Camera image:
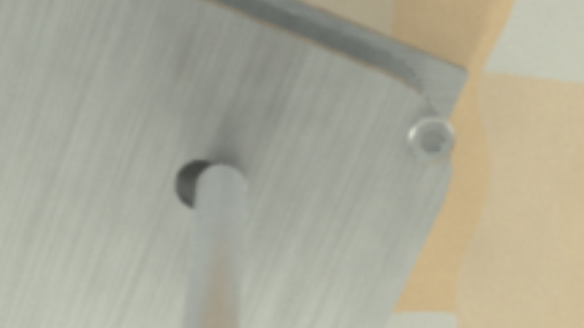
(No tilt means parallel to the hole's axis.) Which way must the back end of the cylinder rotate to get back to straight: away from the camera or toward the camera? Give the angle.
Toward the camera, 10°
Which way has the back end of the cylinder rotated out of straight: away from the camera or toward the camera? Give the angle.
Away from the camera, 10°
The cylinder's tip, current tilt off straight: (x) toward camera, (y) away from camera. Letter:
x
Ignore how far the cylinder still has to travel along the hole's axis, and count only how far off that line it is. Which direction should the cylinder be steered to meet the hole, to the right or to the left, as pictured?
It should be steered to the left.
